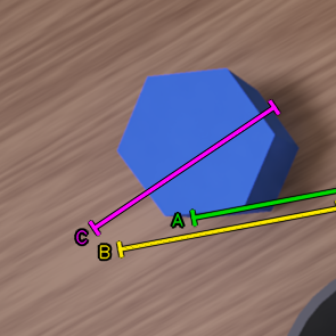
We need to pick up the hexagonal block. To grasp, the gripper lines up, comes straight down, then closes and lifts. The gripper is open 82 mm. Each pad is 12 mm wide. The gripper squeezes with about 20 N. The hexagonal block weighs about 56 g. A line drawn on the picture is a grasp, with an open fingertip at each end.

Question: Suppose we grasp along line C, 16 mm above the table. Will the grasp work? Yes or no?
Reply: Yes
